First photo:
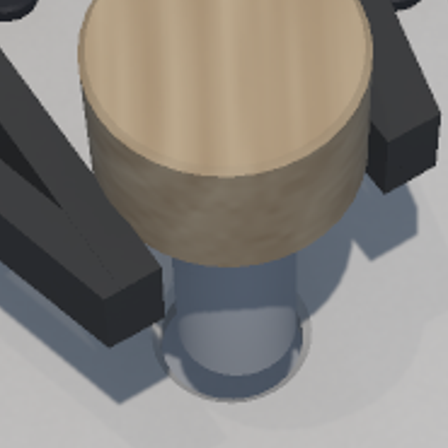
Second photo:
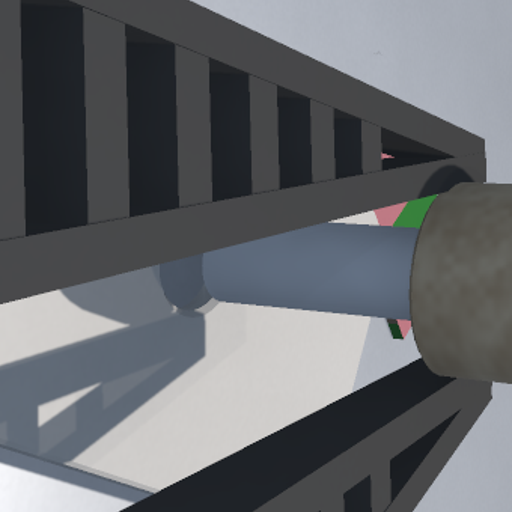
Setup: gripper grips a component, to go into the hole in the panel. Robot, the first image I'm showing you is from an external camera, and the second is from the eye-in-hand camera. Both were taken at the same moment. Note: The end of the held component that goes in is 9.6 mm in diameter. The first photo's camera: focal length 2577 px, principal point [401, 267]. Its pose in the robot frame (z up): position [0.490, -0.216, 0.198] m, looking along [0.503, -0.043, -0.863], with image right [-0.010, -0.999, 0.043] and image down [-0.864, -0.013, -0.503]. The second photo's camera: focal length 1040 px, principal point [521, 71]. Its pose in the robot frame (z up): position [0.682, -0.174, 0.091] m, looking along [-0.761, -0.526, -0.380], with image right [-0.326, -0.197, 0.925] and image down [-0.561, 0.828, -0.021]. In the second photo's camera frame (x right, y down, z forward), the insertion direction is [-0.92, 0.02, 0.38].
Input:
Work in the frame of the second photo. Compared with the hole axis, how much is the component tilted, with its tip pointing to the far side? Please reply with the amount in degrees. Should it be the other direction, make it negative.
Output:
-2
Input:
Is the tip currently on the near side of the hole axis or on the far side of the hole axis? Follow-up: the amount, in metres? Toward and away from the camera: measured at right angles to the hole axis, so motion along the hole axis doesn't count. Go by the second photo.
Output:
Far side, 0.0010 m
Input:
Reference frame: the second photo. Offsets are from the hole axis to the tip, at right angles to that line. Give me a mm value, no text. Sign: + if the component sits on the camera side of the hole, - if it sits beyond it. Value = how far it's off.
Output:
-1.0
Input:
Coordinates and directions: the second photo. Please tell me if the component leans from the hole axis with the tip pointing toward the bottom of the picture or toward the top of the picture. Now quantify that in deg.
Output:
Up, 1°
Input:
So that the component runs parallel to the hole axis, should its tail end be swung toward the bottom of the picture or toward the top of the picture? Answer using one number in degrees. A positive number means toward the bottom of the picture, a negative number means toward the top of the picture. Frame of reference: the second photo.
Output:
-1
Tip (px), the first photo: [237, 322]
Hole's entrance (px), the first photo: [231, 332]
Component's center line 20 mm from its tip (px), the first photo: [231, 200]
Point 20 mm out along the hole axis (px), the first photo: [228, 204]
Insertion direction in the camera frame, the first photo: [-0.04, 0.50, 0.86]
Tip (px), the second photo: [229, 258]
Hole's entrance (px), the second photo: [199, 258]
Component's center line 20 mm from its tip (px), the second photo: [386, 271]
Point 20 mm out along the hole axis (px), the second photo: [352, 267]
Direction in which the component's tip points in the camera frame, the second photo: [-0.93, 0.00, 0.36]
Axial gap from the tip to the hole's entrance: 0.0033 m
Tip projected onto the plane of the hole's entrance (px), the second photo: [205, 257]
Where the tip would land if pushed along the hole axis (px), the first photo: [237, 341]
